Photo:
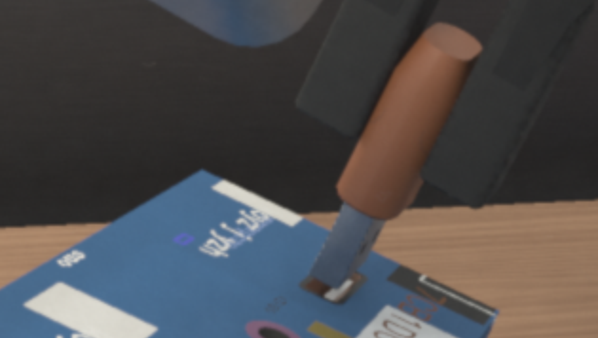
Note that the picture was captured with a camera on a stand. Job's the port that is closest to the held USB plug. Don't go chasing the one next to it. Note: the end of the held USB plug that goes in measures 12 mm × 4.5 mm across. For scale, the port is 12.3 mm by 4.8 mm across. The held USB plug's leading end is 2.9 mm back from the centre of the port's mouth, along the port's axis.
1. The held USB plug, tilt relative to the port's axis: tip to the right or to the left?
left

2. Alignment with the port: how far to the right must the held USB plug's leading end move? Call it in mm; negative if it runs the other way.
0.3

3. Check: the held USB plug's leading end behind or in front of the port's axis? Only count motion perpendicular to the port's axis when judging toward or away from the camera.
in front

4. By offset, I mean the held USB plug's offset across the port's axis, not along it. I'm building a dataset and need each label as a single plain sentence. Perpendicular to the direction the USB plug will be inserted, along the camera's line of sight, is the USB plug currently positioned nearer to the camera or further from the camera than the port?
It is positioned nearer to the camera.

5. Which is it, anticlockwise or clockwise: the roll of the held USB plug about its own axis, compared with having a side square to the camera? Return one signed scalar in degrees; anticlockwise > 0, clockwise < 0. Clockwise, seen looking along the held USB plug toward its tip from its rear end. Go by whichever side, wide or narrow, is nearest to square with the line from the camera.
-8

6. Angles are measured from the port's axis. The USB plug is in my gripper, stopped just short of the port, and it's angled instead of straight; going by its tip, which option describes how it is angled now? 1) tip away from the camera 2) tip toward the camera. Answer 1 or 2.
1

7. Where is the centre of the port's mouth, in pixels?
(334, 281)

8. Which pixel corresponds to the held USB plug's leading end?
(337, 267)

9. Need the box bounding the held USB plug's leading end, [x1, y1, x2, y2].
[307, 244, 366, 291]

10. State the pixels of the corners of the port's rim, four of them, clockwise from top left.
(303, 287), (332, 262), (363, 276), (336, 302)

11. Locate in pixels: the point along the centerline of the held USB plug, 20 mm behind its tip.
(399, 146)

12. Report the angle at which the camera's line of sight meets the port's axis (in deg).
68

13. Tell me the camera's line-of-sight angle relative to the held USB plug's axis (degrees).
63

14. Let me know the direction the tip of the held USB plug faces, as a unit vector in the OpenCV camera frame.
[-0.47, 0.81, 0.35]

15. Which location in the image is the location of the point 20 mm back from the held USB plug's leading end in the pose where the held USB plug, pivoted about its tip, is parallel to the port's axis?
(391, 137)

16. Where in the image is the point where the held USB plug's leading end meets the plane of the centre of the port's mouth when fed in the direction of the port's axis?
(329, 286)
